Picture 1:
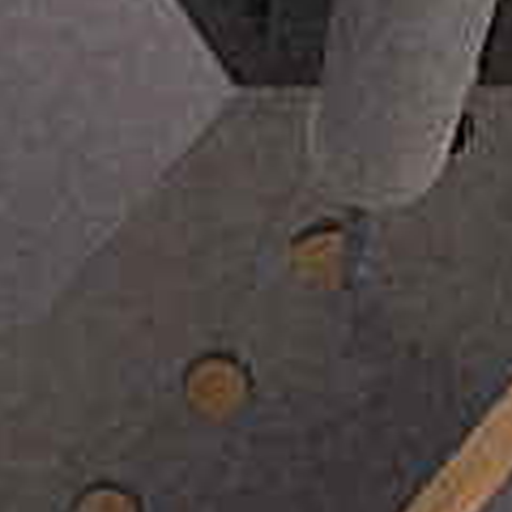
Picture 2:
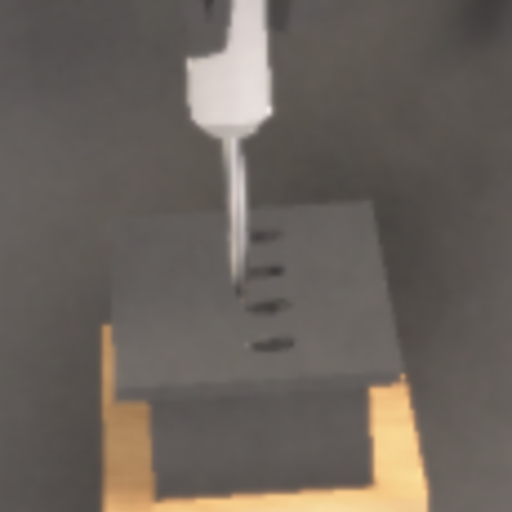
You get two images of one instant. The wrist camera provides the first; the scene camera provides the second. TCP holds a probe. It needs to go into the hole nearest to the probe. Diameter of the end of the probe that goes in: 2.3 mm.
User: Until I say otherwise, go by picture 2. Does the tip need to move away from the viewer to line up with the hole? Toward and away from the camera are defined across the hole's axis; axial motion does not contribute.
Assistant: No
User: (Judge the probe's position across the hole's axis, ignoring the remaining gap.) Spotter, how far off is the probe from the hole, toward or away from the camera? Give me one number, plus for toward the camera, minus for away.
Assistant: -1.2 mm
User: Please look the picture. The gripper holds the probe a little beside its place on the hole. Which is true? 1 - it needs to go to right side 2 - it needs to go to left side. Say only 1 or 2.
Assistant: 1
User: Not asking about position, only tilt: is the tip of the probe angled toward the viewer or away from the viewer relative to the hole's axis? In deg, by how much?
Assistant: 0°
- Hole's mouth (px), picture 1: (327, 253)
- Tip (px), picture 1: (344, 288)
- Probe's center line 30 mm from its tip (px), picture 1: (395, 59)
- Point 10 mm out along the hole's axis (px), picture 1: (339, 189)
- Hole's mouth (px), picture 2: (267, 306)
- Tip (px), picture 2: (242, 302)
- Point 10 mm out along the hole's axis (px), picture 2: (262, 218)
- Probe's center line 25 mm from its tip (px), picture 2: (228, 83)
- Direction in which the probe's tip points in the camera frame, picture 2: [0.06, 0.95, 0.30]
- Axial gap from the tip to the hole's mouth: 0.1 mm
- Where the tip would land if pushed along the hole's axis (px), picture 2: (242, 303)
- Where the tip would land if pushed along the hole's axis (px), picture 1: (344, 289)
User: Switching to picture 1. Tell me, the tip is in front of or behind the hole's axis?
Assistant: In front
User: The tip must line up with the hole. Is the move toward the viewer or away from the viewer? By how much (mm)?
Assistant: Away, 2.4 mm
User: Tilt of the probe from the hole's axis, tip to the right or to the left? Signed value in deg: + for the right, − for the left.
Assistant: 0
